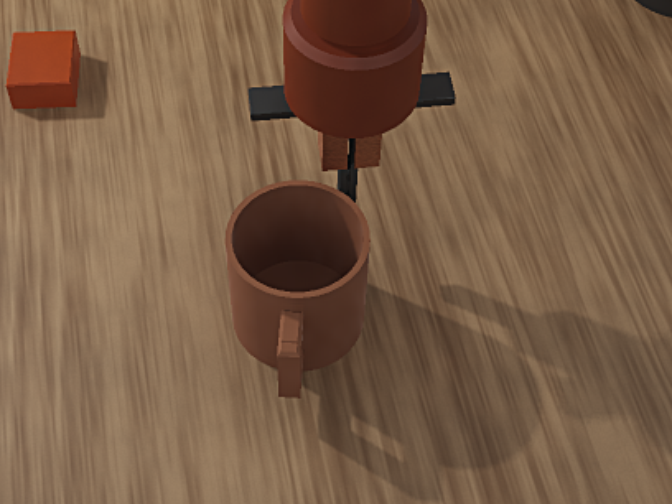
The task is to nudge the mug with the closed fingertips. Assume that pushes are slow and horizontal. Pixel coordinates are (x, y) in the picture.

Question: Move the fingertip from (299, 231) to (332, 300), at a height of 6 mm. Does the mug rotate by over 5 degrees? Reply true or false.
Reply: true
